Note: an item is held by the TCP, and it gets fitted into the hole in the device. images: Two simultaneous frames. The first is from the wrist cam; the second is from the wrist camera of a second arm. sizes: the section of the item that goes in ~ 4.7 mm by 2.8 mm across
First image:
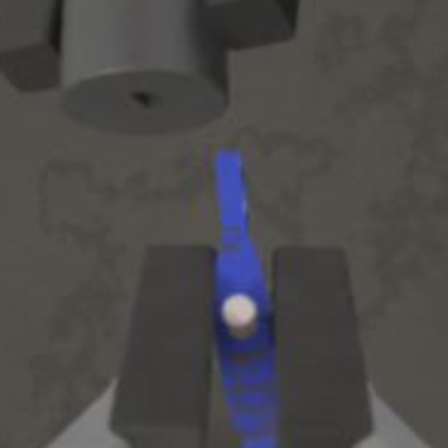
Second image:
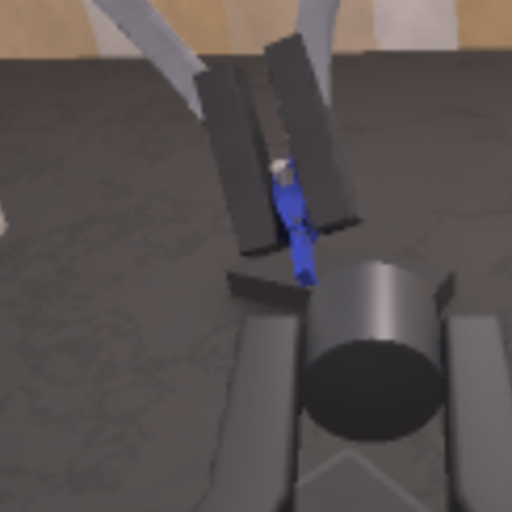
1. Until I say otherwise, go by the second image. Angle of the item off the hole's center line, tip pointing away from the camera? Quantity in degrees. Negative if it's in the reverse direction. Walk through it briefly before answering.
Tip at (304, 278)
30 mm back along its center line: (294, 179)
If it were straight, that would be at (312, 190)
The difference has a component of 10.8 px toward the camera
At about 4.31 px/mm, that's 10.8 / 4.31 = 2.5 mm
Its back end leans asin(2.5 / 30) = 5° that way, so its tip points away from the camera
Answer: 5
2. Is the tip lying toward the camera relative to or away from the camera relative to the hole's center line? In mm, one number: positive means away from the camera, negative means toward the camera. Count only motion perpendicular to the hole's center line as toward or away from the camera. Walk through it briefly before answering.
The second image: tip at (304, 278), hole at (362, 308)
The first image: tip at (228, 158), hole at (150, 98)
Let g be the gap along the axis, d the offset away from the second image's camera, and s the offset to the right in the second image
s ≈ -10.1 mm
In the second image it looks 5.1 mm out along the axis: 0.62 g - 0.78 d - 0.04 s = 5.1
In the first image it looks 7.2 mm out along the axis: 0.92 g + 0.35 d + 0.21 s = 7.2
Solving: g = 9.5 mm, d = 1.6 mm
Answer: 1.6
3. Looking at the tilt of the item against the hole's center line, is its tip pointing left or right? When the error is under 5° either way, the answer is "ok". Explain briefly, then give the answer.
Tip at (304, 278)
30 mm back along its center line: (294, 179)
If it were straight, that would be at (312, 190)
The difference has a component of 18.5 px left
At about 5.0 px/mm, that's 18.5 / 5.0 = 3.7 mm
Its back end leans asin(3.7 / 30) = 7° that way, so its tip points right
Answer: Right
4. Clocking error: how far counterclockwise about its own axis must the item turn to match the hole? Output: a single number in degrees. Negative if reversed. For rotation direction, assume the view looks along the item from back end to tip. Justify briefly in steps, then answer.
Across its tip, its midline runs from (297, 281) to (312, 276)
Matched to the hole, that would run from (296, 279) to (312, 278)
So it's rolled about 18° clockwise
Answer: 18
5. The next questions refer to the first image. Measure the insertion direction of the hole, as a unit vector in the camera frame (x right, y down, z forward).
[-0.03, -0.91, 0.42]
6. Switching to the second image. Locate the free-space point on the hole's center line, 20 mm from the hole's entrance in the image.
(362, 240)
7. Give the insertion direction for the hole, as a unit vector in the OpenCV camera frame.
[0.02, 0.62, -0.78]
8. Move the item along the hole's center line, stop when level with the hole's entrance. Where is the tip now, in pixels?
(301, 313)
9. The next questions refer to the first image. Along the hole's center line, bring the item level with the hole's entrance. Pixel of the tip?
(226, 87)
